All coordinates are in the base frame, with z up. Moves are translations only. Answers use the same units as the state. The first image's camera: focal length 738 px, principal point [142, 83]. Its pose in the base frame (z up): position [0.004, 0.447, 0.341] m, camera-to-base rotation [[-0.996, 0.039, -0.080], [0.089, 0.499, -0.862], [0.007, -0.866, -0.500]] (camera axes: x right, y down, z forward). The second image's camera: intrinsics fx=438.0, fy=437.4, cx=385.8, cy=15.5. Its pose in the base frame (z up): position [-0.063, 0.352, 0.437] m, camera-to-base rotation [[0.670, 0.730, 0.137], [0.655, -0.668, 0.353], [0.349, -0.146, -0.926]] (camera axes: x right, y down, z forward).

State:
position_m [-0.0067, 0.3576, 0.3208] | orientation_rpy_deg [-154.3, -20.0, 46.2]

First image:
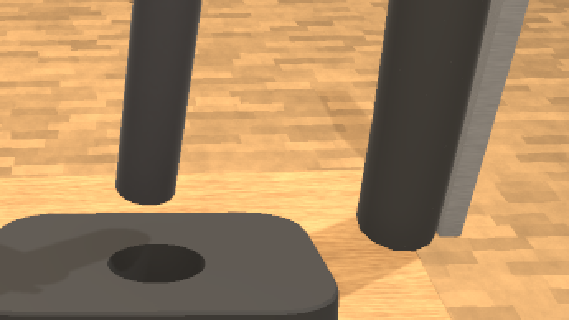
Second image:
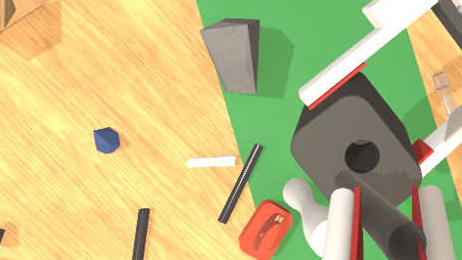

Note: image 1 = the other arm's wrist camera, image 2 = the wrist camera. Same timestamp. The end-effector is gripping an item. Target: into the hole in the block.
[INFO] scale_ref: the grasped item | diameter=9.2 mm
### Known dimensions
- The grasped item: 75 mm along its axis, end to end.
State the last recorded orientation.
[-154.3, -20.0, 46.2]
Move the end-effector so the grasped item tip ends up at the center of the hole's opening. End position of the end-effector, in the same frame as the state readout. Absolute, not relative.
[-0.0072, 0.3694, 0.3166]
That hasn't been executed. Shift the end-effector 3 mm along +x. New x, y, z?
[-0.0037, 0.3576, 0.3208]
